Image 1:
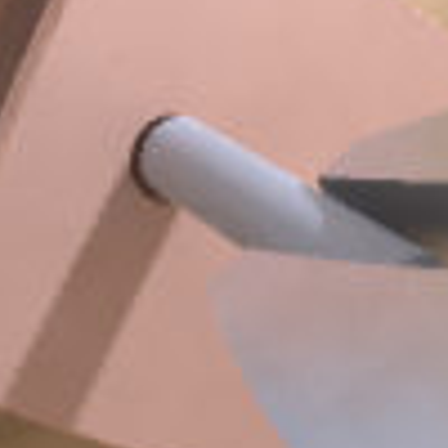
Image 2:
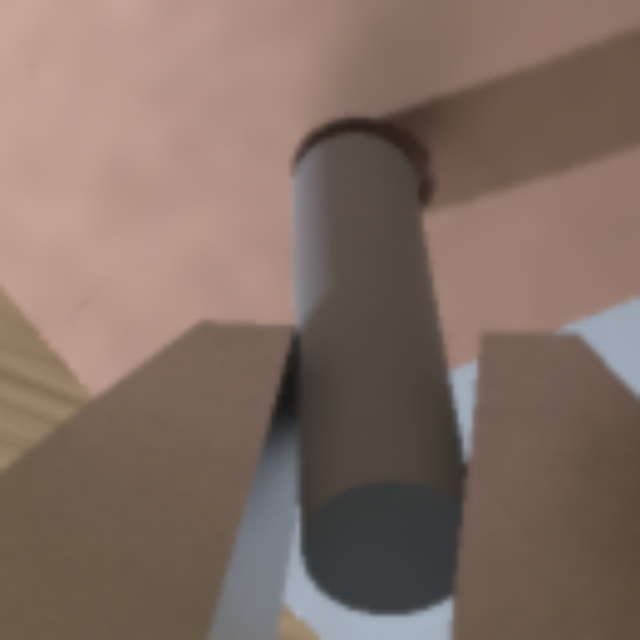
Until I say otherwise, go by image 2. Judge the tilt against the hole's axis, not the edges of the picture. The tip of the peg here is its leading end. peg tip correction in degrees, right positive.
7
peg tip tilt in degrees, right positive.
-7
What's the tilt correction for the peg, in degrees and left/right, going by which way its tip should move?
7° right
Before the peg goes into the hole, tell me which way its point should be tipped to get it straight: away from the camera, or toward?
Toward
